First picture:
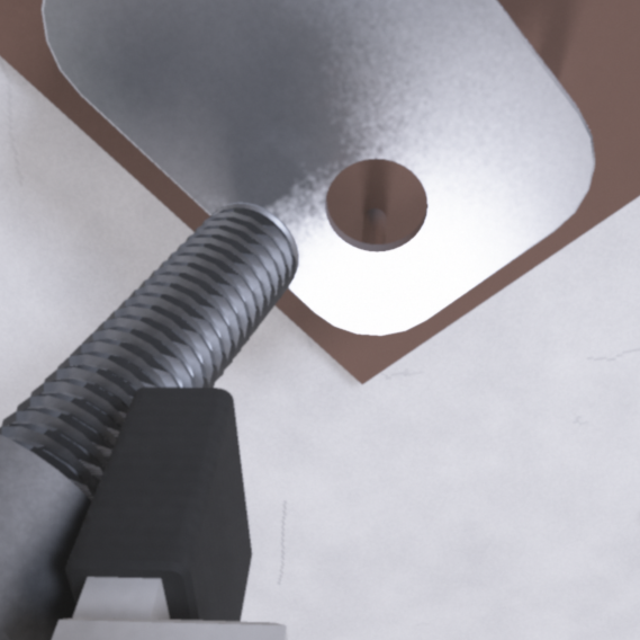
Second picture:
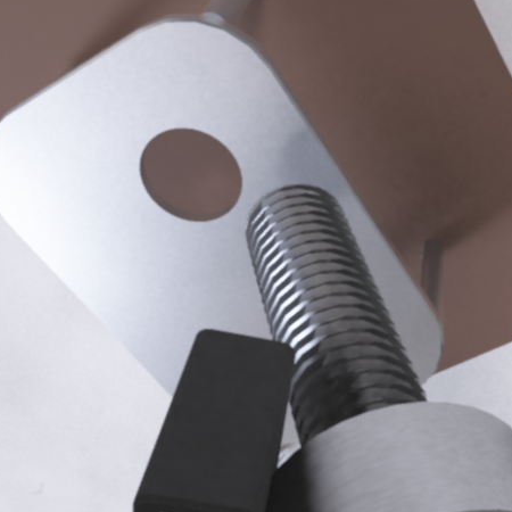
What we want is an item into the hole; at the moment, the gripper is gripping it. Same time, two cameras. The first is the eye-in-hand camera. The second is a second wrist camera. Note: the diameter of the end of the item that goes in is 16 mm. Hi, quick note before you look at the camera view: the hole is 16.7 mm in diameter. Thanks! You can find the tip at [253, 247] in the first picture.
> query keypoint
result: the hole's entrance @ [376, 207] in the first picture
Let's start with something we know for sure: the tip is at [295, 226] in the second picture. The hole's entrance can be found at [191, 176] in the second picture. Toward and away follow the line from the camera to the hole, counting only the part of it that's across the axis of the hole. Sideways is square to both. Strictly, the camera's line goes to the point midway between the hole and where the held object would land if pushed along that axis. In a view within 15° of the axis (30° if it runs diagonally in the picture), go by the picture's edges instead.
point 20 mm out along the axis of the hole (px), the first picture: [373, 270]
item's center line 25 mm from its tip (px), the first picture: [172, 340]
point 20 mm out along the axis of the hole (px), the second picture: [159, 238]
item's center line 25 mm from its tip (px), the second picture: [328, 321]
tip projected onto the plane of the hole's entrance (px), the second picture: [304, 193]
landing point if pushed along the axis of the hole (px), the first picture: [263, 213]
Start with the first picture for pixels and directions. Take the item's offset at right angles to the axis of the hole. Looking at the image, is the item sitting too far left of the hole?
Yes
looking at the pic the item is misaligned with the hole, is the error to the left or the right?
to the left
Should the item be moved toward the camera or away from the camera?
toward the camera
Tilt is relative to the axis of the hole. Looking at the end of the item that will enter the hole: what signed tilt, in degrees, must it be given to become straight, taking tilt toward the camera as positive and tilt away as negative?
-4.8°
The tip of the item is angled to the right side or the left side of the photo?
It is angled to the right side.
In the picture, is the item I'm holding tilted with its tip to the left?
No
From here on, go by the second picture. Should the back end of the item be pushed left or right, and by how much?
Left, 16.8°
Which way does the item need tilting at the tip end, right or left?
Right
